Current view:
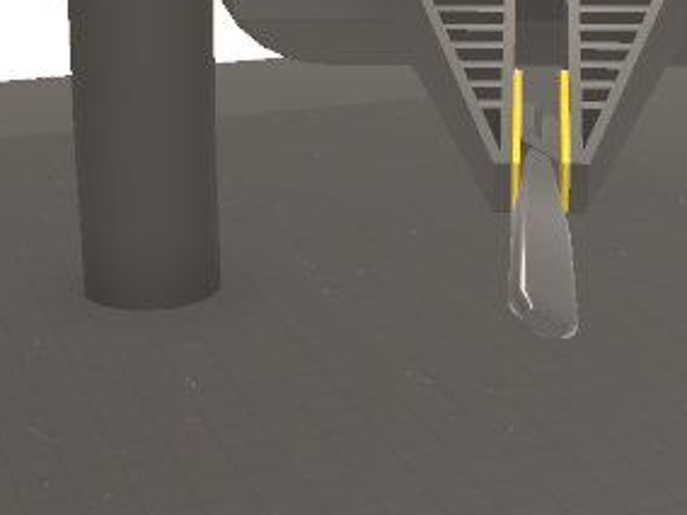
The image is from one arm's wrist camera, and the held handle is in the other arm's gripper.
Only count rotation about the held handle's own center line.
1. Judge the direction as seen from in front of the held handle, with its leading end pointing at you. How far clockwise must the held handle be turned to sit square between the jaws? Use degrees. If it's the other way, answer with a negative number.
-29
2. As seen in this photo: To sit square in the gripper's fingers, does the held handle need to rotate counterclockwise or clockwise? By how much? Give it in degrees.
counterclockwise, 29 degrees
